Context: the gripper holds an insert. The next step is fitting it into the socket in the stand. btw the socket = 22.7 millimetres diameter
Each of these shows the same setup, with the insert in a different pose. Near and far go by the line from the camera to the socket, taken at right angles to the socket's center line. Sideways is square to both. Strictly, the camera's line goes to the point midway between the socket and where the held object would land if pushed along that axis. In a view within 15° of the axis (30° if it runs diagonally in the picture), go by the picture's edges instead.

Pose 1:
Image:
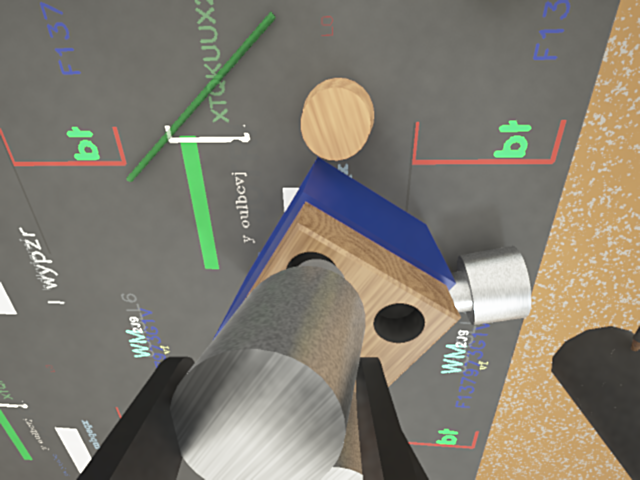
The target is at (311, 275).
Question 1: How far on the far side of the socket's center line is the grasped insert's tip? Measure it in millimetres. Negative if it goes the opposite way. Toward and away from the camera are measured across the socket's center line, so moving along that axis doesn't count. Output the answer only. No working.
-3.5
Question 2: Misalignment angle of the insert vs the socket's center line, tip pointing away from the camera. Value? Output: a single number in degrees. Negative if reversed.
1
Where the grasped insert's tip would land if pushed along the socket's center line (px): (322, 269)
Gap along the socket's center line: 9.8 mm

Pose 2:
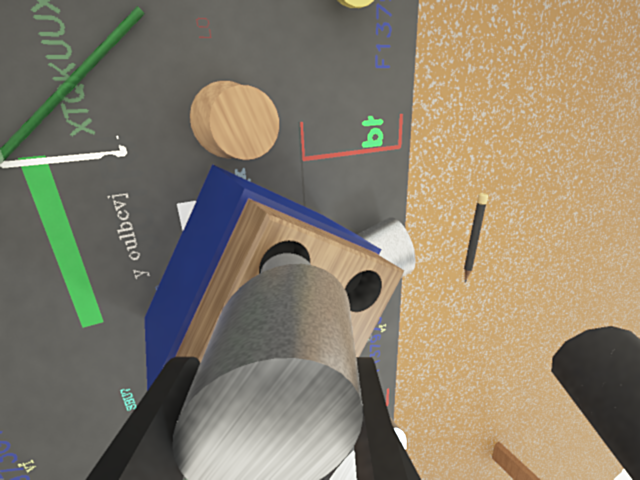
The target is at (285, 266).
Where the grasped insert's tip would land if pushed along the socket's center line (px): (282, 269)
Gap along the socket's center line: 6.7 mm

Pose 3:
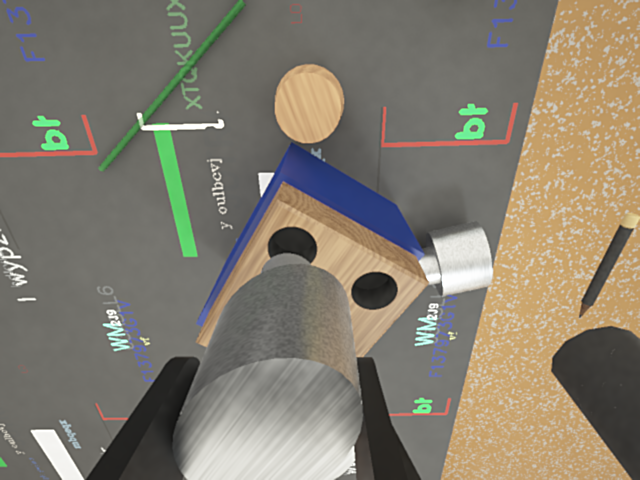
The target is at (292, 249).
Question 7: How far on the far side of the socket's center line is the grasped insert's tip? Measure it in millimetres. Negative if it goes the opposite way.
0.0
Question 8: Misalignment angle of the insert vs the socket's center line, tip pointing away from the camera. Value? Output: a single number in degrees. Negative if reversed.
0
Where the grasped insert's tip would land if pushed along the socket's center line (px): (292, 249)
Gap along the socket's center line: 22.0 mm

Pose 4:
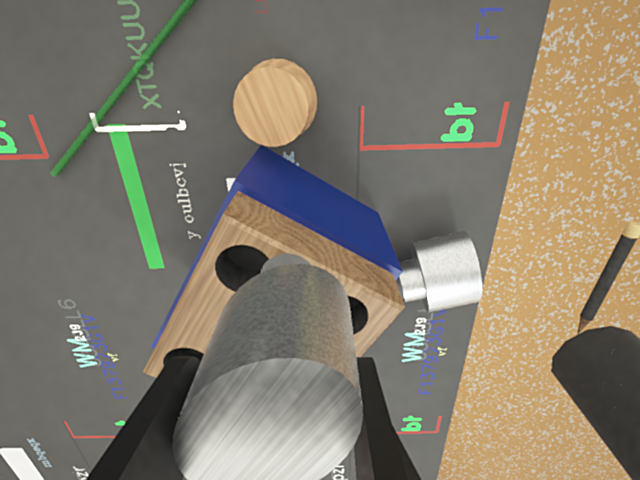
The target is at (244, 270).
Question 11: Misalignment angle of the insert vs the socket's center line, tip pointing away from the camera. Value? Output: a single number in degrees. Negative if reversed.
0
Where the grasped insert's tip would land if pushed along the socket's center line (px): (288, 275)
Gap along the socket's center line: 0.2 mm

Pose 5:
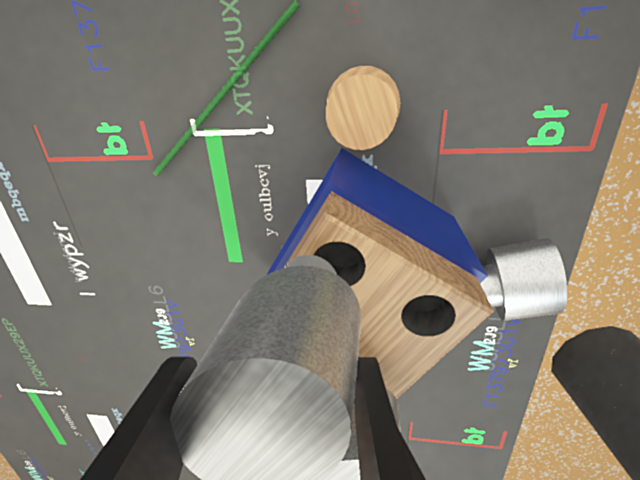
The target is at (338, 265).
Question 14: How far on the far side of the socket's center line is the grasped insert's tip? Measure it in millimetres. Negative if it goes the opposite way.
1.9
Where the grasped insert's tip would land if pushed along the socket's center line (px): (314, 264)
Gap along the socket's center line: 10.6 mm

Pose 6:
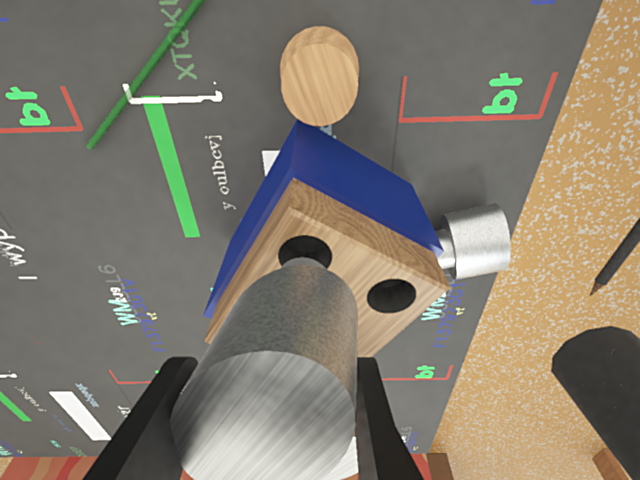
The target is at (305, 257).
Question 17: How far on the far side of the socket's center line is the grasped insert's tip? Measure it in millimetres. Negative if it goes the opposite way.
3.2
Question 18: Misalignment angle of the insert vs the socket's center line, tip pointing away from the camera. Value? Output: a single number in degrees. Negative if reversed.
11
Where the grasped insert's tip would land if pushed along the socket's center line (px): (305, 263)
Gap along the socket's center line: 10.7 mm

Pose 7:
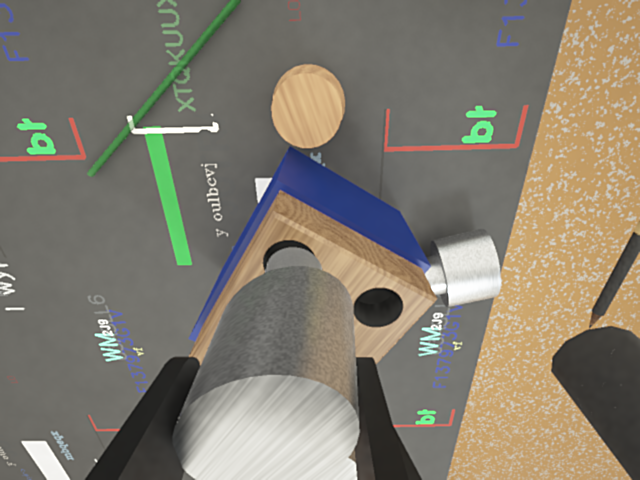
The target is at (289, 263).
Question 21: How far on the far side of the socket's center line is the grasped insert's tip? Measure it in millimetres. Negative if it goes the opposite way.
-3.8
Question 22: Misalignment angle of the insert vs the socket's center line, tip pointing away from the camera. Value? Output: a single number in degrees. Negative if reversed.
-5
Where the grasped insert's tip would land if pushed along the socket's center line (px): (296, 256)
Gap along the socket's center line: 9.8 mm

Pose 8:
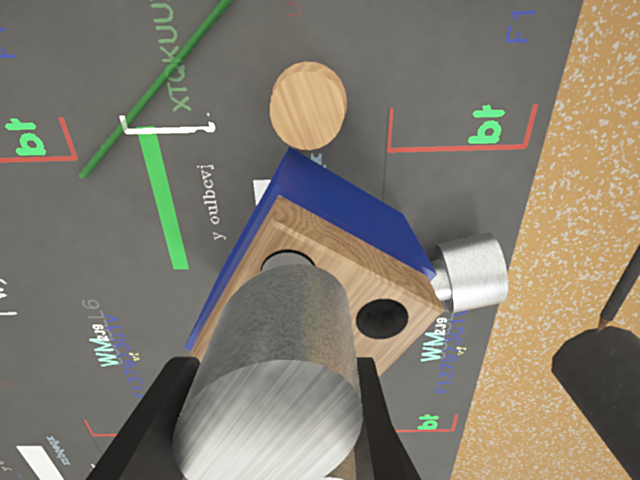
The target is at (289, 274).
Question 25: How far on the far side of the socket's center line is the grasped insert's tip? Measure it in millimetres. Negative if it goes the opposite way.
0.0
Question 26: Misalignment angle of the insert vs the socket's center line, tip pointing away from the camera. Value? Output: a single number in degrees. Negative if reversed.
0
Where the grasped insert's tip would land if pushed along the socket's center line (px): (289, 274)
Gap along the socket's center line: 0.9 mm
